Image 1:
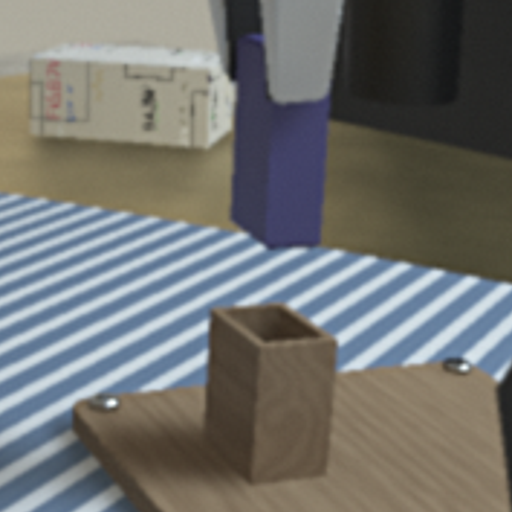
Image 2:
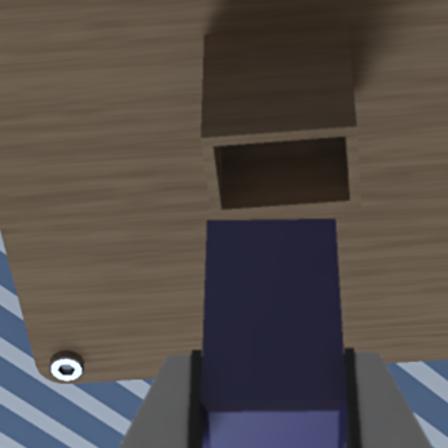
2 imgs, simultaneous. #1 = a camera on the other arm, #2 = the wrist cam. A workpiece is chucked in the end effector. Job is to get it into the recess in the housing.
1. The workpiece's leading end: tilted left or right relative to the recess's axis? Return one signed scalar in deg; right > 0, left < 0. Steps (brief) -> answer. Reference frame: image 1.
Leading end at [273, 236]
20 mm back along its center line: [280, 111]
If it were straight, that would be at [280, 110]
The difference has a component of 0.4 px right
At about 6.53 px/mm, that's 0.4 / 6.53 = 0.1 mm
Its back end leans asin(0.1 / 20) = 0° that way
Answer: 0
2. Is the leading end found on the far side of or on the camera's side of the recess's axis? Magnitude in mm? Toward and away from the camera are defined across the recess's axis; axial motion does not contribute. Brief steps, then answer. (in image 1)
Image 1: leading end at [273, 236], recess at [272, 323]
Image 2: leading end at [271, 242], recess at [282, 173]
Let g be the gap along the axis, d the offset away from image 1's camera, and s the offset to the right in image 1
s ≈ -0.6 mm
In image 1 it looks 13.5 mm out along the axis: 0.95 g + 0.31 d = 13.5
In image 2 it looks -1.6 mm across the axis (right is positive): 0.92 d - 0.4 s = -1.6
Solving: g = 14.9 mm, d = -2.0 mm
Answer: camera's side, 2.0 mm
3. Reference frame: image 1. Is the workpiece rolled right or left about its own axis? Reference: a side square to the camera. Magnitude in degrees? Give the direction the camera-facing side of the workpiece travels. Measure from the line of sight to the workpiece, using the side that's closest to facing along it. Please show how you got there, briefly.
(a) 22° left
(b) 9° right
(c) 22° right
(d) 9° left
Across its leading end, its midline runs from [251, 237] to [295, 236]
Square to the camera, that would run from [250, 235] to [297, 238]
So it's rolled about 22° right
Answer: c
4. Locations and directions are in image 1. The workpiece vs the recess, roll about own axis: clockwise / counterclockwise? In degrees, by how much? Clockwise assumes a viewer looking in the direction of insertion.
clockwise, 4°
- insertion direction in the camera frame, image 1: [-0.01, 0.90, 0.43]
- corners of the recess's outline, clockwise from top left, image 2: [212, 146], [346, 136], [350, 200], [221, 210]
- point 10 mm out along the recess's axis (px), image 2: [284, 224]
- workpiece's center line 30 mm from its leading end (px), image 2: [273, 429]
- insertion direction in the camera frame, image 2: [0.01, -0.67, 0.75]
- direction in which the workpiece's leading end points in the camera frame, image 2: [0.01, -0.67, 0.75]
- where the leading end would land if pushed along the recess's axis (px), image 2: [269, 166]
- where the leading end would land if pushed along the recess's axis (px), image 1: [268, 327]
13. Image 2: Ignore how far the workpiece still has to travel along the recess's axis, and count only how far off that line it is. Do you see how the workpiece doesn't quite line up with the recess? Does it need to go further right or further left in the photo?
It needs to go further right.
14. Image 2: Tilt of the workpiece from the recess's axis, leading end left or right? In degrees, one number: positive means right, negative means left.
0
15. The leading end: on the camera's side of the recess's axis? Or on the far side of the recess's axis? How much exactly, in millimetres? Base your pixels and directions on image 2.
camera's side, 1.3 mm
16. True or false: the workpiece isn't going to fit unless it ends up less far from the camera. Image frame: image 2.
False
